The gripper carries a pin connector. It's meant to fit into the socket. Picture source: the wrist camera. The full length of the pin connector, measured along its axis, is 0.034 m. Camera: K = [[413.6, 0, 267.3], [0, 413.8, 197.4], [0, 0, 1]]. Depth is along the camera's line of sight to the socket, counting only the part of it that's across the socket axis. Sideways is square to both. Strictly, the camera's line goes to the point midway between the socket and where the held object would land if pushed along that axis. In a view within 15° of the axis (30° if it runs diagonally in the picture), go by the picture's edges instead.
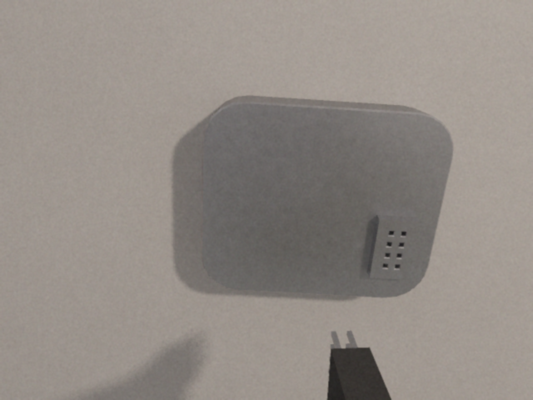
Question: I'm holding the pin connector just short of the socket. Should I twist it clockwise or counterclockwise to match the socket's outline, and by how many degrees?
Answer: Clockwise, 3.3 degrees.
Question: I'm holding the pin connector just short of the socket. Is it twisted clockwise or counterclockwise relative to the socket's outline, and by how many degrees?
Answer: Counterclockwise, 3.3 degrees.
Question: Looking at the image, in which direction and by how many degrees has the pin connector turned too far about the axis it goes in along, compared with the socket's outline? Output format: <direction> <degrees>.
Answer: counterclockwise 3.3
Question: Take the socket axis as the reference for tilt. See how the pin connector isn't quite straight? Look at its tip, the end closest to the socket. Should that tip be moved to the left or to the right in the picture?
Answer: Right
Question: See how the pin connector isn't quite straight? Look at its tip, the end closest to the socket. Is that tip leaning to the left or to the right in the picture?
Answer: Left
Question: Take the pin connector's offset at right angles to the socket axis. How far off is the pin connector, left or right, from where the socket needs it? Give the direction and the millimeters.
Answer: 22.6 mm left
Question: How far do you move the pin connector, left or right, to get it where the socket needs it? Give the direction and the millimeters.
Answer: 22.6 mm right
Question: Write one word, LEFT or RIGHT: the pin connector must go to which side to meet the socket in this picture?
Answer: RIGHT
